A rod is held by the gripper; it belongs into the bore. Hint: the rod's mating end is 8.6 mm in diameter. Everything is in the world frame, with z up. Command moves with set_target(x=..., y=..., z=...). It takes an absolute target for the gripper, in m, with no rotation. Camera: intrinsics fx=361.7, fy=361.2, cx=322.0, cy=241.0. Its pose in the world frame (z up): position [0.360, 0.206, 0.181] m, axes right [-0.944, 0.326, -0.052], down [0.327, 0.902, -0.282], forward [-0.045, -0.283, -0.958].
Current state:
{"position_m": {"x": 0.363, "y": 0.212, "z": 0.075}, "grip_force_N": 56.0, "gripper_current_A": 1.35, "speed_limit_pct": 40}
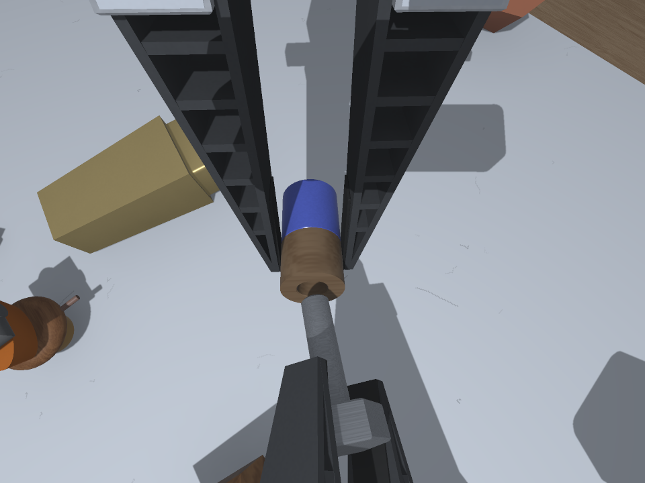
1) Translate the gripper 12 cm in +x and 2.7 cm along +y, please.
set_target(x=0.483, y=0.239, z=0.075)
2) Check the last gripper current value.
1.35 A
